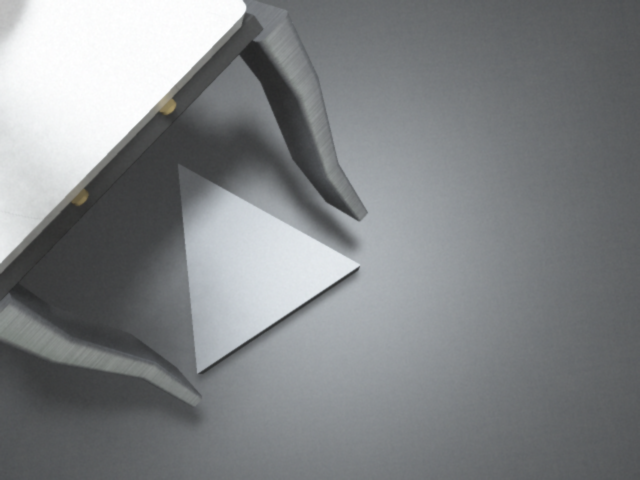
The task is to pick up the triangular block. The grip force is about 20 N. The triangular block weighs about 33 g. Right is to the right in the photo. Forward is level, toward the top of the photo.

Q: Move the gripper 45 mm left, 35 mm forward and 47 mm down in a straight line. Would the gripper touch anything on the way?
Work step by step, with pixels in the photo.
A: Path of the gripper's tip: [266, 294] to [168, 223]
Height above the table: 27 mm to -20 mm
After 33 mm, a finger hits the table at [280, 168].
Answer: Yes.
